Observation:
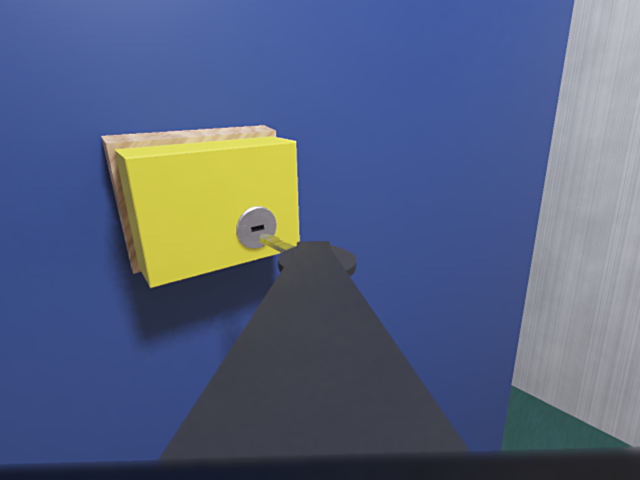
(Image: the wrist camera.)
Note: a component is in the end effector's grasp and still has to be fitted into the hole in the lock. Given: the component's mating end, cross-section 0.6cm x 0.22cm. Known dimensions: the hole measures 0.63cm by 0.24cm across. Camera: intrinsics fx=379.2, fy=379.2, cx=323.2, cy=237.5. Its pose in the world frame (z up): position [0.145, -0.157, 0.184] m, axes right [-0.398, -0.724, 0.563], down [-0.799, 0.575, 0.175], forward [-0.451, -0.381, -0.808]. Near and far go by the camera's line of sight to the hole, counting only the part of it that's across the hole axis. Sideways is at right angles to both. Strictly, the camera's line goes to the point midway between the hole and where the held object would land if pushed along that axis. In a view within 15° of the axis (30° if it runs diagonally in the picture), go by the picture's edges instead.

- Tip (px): [261, 235]
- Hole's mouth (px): [257, 228]
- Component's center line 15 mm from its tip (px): [284, 246]
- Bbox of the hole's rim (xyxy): [250, 224, 264, 232]
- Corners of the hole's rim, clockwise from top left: [250, 227], [263, 224], [264, 229], [251, 232]
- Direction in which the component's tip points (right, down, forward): [-0.69, -0.28, 0.66]
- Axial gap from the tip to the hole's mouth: 10.5 mm
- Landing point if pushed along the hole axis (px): [251, 228]
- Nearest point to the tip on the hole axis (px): [268, 235]
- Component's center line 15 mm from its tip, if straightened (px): [279, 247]

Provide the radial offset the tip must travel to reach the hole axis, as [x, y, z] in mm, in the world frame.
[-1.6, -2.7, -0.1]

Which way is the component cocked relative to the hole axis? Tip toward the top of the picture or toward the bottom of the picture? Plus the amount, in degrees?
Down, 5°

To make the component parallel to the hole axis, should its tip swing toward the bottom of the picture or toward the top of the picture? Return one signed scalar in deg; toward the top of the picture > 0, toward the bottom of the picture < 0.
5

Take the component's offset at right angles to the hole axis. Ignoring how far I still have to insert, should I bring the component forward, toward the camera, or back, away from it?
I should bring it back.

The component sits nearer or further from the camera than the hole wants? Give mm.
Nearer, 2.6 mm.

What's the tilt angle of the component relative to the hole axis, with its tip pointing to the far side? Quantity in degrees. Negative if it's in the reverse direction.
-8

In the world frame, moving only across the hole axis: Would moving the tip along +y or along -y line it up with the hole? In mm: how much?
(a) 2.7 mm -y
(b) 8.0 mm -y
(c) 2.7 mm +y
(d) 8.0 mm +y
a

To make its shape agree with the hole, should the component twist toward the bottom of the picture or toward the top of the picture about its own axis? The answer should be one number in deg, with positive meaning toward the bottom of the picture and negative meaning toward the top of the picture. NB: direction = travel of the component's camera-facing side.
1

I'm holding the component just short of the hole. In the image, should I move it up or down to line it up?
up

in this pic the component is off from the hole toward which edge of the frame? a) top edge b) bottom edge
b

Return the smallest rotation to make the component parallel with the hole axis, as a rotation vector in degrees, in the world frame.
[-8, 5, -1]

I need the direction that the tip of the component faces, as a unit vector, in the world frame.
[0.20, 0.09, -0.98]
